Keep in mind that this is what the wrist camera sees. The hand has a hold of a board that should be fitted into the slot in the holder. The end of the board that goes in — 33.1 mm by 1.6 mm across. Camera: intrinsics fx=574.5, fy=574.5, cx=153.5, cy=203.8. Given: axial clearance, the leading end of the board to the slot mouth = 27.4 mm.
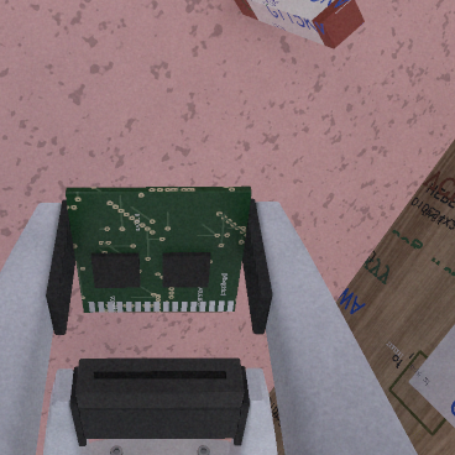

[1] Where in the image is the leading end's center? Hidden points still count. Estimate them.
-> (159, 309)
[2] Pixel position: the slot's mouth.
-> (159, 375)
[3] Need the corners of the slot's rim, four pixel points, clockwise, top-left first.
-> (93, 371), (225, 370), (226, 378), (92, 379)
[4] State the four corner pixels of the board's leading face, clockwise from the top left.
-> (84, 307), (233, 306), (234, 312), (83, 313)
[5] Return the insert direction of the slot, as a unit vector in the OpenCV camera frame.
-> [0.01, 0.73, 0.68]
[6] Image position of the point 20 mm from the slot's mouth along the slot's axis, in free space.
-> (159, 329)
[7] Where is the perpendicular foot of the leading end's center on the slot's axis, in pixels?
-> (159, 309)
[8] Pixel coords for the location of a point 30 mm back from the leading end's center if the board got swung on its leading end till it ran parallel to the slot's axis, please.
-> (158, 211)
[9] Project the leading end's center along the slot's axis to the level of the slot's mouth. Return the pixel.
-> (159, 375)
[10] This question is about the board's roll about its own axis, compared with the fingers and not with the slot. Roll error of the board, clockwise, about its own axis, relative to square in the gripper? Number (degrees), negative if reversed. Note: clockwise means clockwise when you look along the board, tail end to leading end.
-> 0
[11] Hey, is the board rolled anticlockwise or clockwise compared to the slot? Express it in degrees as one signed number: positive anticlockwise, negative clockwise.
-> 0
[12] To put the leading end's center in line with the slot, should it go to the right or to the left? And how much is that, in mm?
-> 0 mm
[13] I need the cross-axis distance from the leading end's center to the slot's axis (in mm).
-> 0 mm
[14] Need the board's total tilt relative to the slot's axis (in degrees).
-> 0°
